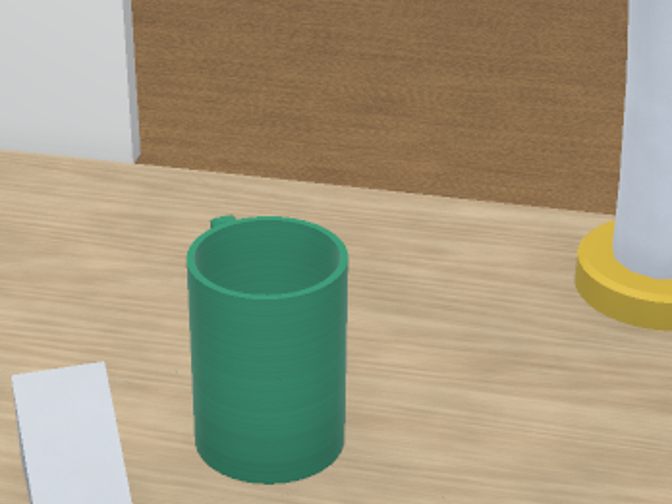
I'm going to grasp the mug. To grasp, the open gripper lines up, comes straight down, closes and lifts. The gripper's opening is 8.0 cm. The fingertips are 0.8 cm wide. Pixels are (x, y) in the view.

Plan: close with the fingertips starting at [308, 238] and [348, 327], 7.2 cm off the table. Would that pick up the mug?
No.
